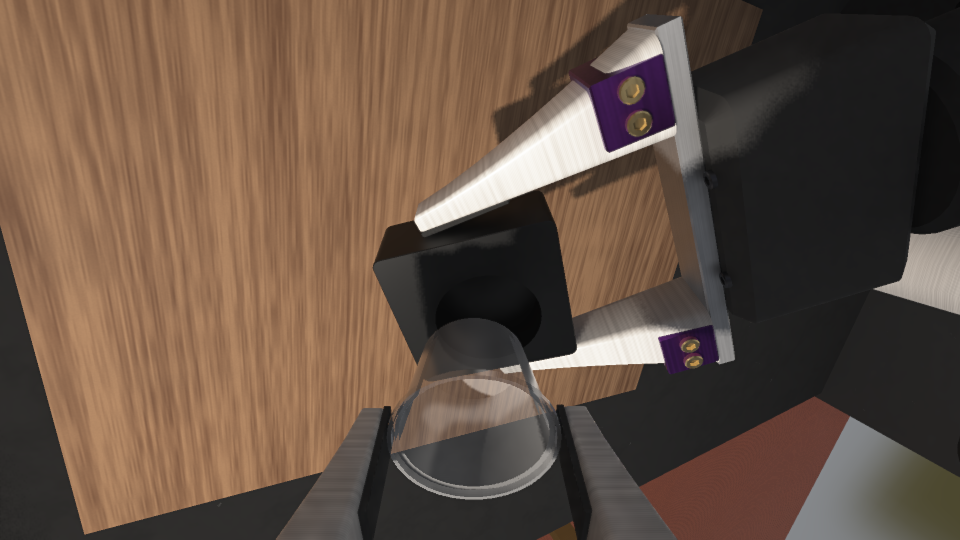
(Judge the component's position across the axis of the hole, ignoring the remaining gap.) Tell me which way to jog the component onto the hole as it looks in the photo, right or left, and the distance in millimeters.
Right, 5.3 millimeters
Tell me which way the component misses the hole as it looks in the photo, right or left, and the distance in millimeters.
Left, 5.3 millimeters
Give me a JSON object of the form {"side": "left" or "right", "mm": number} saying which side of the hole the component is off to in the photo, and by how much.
{"side": "left", "mm": 5.3}
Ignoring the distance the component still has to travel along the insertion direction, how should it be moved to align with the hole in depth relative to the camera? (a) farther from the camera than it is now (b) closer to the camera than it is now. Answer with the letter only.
b
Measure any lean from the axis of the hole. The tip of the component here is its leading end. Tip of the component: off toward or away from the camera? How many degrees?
Away, 6°
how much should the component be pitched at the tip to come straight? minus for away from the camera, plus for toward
+6°
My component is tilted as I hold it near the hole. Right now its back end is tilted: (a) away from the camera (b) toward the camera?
b
